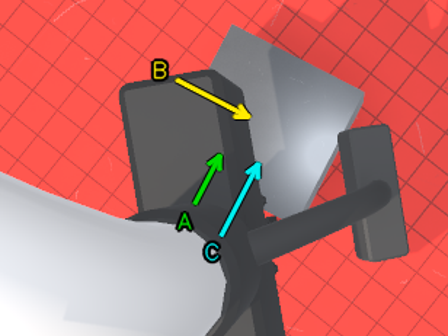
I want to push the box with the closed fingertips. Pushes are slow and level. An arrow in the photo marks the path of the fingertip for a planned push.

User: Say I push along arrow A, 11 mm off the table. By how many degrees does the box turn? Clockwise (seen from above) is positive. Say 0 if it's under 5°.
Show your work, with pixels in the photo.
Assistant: The push goes from (195, 203) to (219, 156).
In the photo, it goes mostly up.
The center of mass is at (269, 127). Projected to the push's height, it's at (273, 129).
The push's line passes left of the center of mass.
Pushing up, left of the center of mass, turns it clockwise.
Answer: 18
